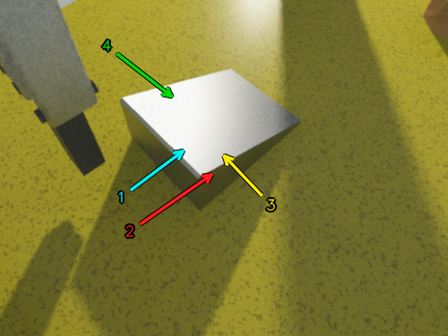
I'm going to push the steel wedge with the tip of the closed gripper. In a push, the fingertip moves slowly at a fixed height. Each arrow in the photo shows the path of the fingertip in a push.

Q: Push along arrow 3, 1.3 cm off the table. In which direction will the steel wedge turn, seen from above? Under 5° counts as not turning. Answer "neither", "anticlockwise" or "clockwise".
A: neither
